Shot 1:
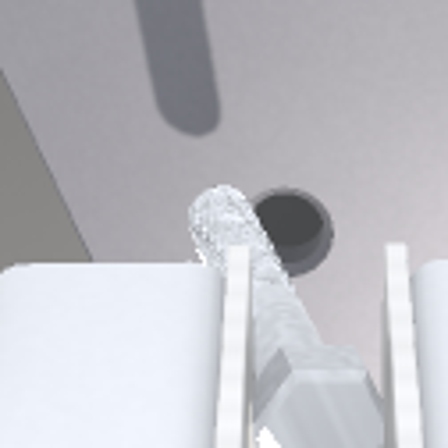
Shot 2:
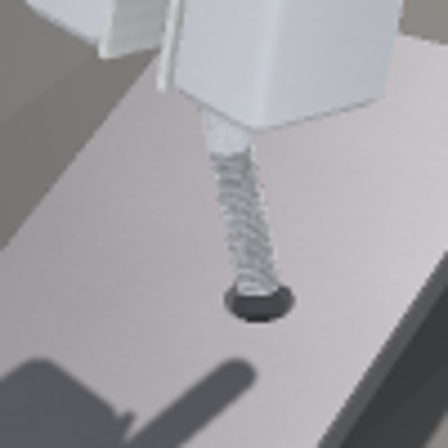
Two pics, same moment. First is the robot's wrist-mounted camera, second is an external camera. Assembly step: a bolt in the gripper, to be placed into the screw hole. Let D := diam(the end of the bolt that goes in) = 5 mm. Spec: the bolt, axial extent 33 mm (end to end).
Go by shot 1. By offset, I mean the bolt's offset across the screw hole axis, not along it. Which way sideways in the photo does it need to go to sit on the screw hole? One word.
right
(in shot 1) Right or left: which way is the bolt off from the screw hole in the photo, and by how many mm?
Left, 5.4 mm
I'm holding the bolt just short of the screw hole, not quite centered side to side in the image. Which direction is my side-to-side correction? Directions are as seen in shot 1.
Rightward.
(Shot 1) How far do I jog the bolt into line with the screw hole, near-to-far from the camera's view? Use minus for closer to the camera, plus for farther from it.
+3.4 mm
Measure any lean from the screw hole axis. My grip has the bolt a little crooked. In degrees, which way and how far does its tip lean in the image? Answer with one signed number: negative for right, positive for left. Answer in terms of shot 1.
16°
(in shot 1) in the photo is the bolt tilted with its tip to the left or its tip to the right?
left
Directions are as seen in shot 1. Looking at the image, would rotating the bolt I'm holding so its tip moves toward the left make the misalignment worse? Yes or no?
Yes
